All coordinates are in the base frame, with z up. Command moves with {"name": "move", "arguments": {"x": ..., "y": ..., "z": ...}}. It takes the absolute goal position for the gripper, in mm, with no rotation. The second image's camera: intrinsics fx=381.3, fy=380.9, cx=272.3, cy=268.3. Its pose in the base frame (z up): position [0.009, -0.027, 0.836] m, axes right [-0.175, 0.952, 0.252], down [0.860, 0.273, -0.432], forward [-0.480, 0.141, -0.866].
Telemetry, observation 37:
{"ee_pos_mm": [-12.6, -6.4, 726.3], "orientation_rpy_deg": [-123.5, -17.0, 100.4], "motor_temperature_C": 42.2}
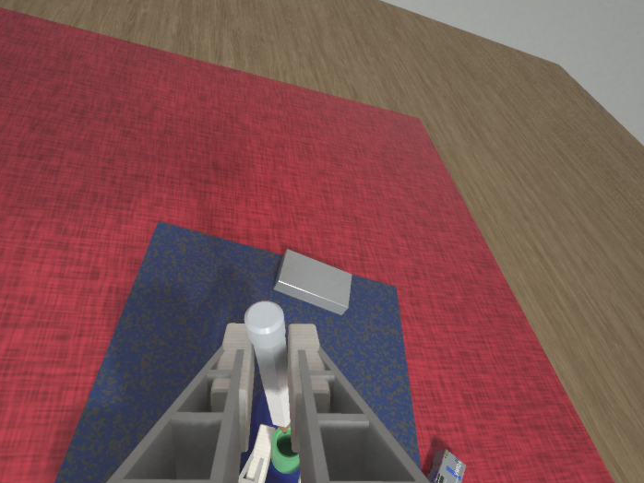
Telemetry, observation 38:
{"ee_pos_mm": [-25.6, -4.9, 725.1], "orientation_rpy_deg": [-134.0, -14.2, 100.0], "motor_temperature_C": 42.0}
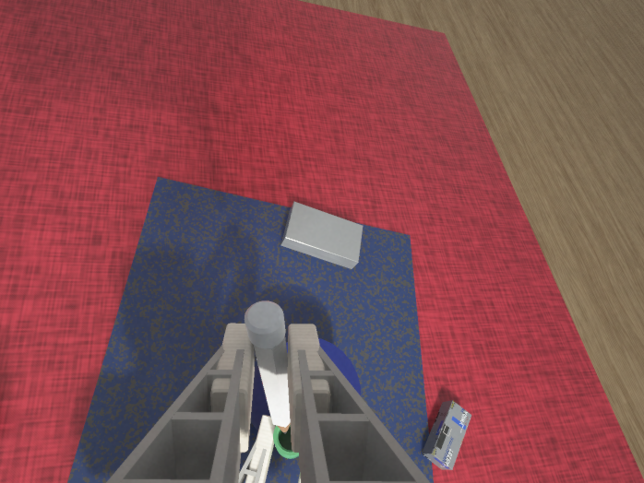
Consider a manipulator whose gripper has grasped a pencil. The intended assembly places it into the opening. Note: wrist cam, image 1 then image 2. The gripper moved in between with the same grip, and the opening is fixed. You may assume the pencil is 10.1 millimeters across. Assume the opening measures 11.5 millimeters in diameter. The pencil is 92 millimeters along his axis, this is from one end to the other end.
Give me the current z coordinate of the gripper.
725.1
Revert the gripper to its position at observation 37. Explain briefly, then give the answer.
Now at [-25.6, -4.9, 725.1]
Move by [13.0, -1.5, 1.2]
x: -25.6 + 13.0 = -12.6
y: -4.9 - 1.5 = -6.4
z: 725.1 + 1.2 = 726.3
Answer: {"name": "move", "arguments": {"x": -12.6, "y": -6.4, "z": 726.3}}
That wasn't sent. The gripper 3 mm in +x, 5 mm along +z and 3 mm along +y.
{"name": "move", "arguments": {"x": -22.6, "y": -1.9, "z": 730.1}}
